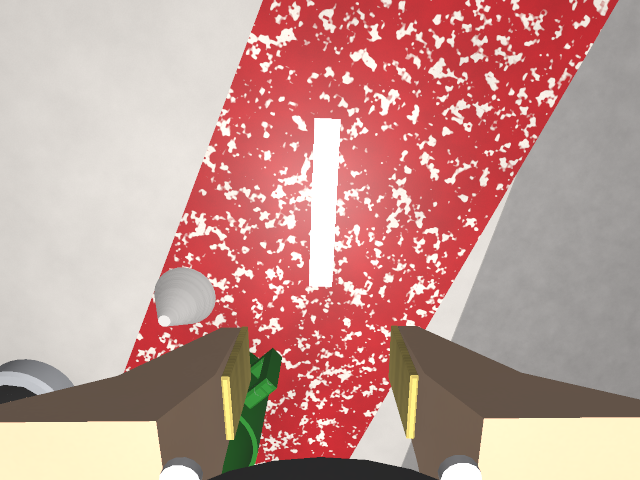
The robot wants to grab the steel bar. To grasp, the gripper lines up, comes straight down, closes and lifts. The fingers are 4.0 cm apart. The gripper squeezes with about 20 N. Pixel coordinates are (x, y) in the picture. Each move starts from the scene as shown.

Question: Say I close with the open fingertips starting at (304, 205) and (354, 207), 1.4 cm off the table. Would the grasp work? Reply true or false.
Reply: true

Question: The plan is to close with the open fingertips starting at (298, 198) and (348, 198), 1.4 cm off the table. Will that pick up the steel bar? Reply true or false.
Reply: true

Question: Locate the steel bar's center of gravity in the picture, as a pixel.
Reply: (323, 204)

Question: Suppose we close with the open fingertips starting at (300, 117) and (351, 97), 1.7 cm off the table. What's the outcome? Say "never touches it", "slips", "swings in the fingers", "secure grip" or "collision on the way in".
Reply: slips

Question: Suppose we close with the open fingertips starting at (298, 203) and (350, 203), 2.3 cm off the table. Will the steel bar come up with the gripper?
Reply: Yes

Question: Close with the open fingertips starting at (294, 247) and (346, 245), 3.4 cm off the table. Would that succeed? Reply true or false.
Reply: false

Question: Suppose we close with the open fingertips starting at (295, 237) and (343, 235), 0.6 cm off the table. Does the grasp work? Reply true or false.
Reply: true

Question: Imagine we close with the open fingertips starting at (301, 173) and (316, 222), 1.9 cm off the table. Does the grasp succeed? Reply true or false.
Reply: false

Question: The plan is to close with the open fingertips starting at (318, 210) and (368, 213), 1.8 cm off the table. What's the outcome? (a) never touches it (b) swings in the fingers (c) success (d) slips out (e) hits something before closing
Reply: e
